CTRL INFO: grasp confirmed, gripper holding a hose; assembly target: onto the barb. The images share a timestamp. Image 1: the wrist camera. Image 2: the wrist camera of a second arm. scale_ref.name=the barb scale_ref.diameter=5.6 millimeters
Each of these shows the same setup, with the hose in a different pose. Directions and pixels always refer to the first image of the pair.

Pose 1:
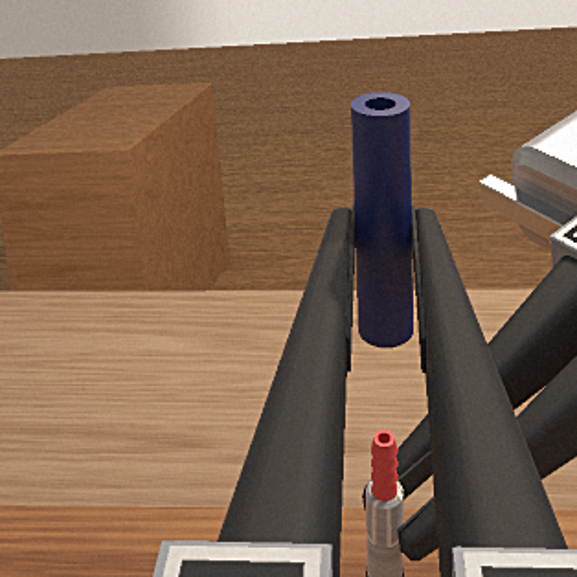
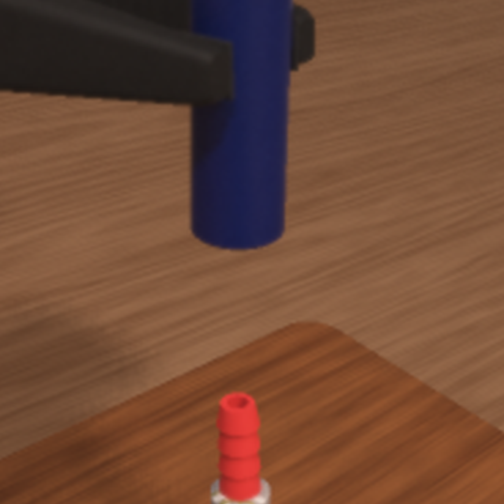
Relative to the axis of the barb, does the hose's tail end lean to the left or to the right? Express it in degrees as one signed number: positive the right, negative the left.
-1.0
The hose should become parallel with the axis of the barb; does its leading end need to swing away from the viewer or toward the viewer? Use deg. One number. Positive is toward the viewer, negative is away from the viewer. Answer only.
-2.3
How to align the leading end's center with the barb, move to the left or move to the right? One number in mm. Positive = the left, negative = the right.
0.5

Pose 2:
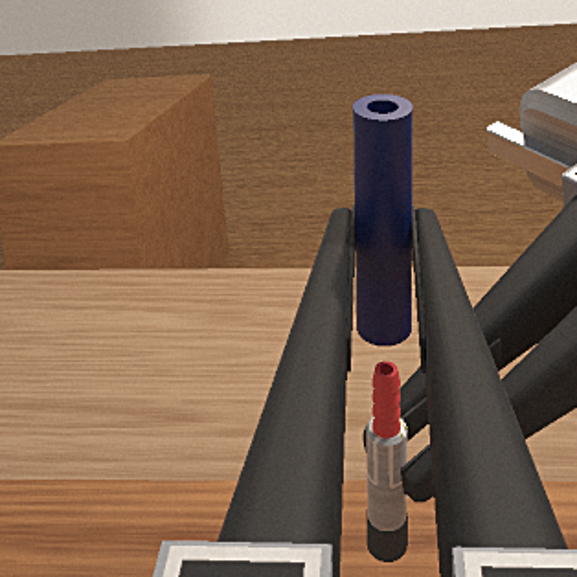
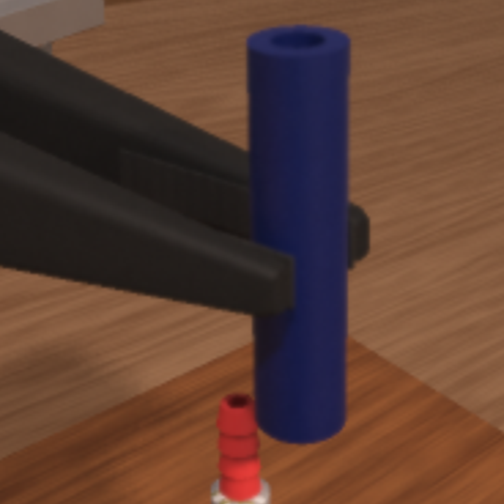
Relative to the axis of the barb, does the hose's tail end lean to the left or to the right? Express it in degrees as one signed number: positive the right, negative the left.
0.0
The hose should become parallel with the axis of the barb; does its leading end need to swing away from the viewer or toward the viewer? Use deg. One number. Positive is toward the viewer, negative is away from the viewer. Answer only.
0.0
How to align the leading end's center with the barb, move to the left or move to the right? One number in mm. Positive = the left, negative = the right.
-0.4

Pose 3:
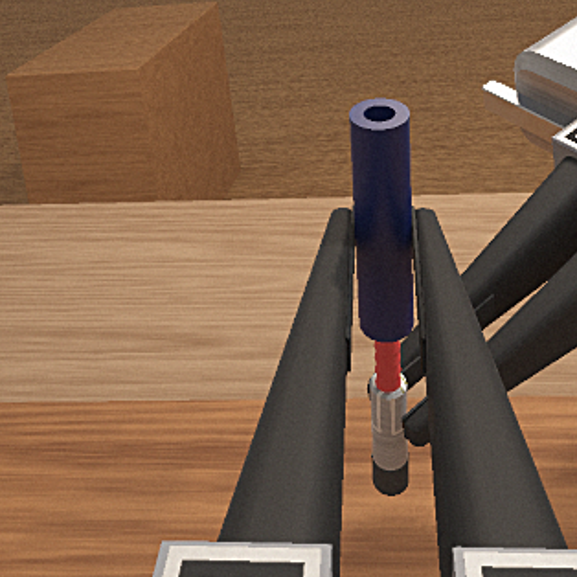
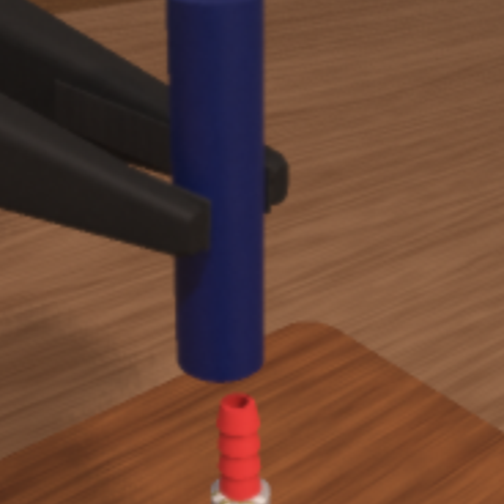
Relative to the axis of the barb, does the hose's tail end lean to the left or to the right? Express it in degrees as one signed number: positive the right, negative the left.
-0.3
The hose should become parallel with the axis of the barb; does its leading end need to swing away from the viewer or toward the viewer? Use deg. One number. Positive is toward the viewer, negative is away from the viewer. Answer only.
-0.9
